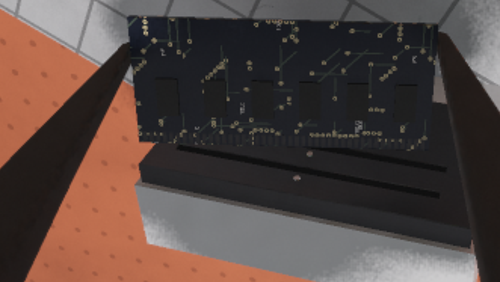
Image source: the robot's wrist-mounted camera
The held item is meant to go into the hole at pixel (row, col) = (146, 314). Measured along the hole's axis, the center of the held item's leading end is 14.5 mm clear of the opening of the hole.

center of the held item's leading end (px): [283, 145]
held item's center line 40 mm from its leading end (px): [282, 22]
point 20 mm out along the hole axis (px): [311, 97]
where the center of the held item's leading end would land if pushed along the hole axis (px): [287, 181]
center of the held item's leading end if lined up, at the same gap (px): [312, 111]

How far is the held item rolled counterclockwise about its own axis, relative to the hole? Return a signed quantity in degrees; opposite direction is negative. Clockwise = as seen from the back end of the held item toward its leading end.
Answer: 16

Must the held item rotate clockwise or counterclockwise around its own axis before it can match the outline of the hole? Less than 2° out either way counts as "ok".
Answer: clockwise

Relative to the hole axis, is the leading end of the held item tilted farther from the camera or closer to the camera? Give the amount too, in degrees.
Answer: closer, 9°

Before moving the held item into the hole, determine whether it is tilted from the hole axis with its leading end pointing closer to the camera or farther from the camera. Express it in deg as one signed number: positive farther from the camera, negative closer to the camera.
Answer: -9

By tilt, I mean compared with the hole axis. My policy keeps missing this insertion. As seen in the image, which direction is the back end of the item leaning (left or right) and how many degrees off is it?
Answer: Right, 4 degrees

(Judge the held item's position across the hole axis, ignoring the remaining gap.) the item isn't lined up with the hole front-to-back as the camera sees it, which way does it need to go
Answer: back, away from the camera
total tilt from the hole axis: 9°
